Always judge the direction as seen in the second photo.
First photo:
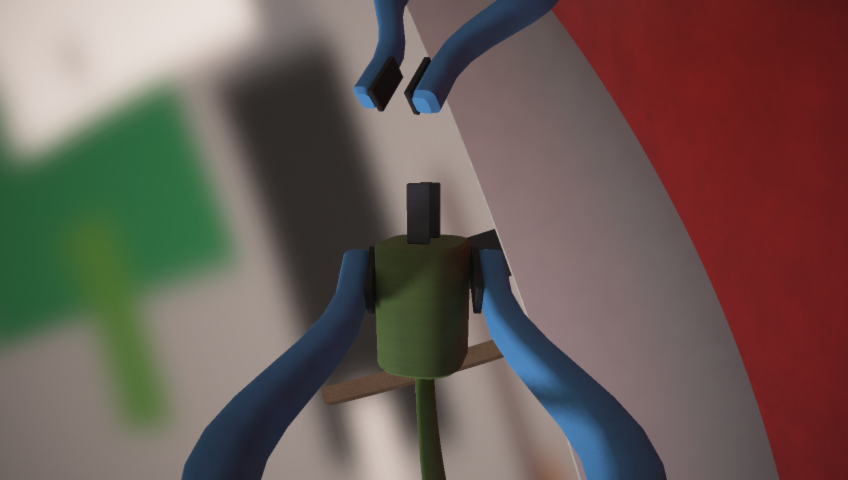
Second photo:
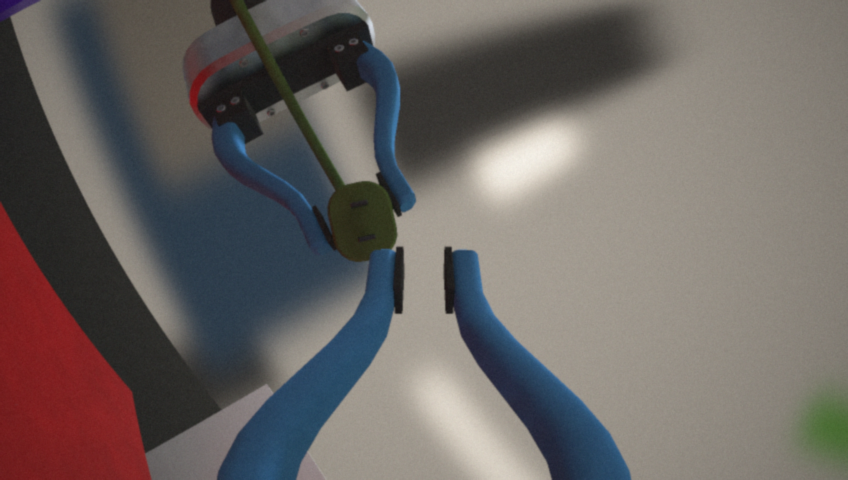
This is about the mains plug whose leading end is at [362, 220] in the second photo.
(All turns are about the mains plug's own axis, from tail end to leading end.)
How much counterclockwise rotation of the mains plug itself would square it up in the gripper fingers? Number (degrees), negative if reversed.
14.8
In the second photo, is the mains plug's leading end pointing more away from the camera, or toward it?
toward
